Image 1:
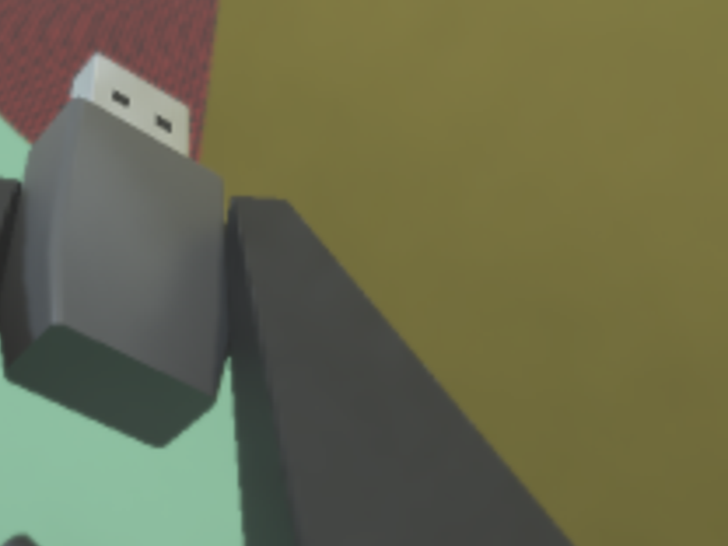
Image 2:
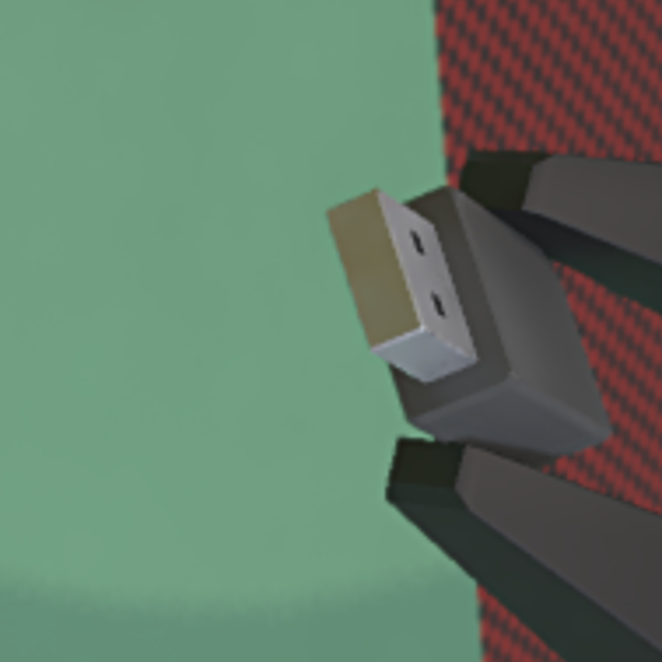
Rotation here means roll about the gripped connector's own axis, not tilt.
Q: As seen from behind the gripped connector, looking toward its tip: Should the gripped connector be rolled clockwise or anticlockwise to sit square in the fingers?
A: Anticlockwise
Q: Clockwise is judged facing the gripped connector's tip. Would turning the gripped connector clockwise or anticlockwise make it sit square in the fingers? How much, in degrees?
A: Clockwise, 31 degrees
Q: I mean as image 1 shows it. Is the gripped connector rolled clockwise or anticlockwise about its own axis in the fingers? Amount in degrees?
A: Clockwise, 31 degrees
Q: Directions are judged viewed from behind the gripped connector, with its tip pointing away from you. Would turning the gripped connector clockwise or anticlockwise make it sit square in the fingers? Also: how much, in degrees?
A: Anticlockwise, 31 degrees
